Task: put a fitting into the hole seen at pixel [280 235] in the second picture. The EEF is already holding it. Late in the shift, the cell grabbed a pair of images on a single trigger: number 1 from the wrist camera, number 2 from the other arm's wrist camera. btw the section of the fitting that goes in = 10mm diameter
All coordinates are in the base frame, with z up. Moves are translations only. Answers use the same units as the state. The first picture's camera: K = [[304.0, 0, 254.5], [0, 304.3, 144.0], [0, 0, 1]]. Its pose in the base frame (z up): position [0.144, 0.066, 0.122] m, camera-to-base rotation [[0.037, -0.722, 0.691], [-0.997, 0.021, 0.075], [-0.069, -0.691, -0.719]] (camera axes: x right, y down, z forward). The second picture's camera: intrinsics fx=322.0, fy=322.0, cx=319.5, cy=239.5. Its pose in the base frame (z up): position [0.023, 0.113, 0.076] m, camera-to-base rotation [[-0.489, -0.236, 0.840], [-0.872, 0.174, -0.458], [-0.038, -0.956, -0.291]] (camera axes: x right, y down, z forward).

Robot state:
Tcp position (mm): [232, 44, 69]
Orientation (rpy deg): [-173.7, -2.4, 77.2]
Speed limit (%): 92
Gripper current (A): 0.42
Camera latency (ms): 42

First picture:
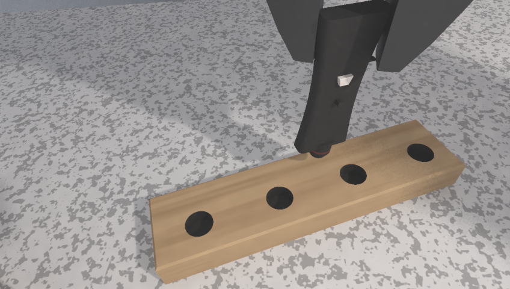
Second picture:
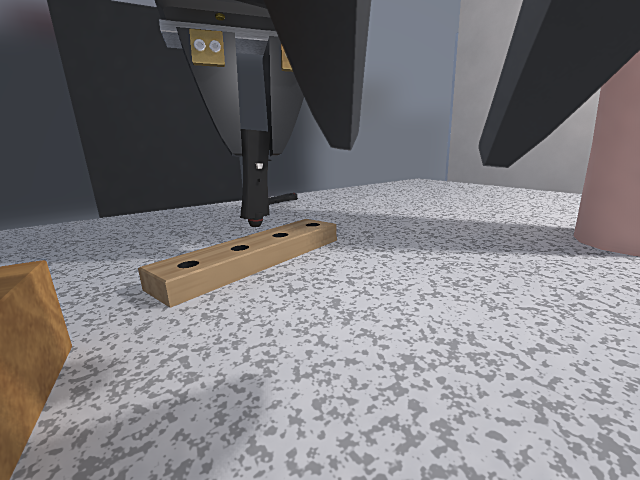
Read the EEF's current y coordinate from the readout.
44
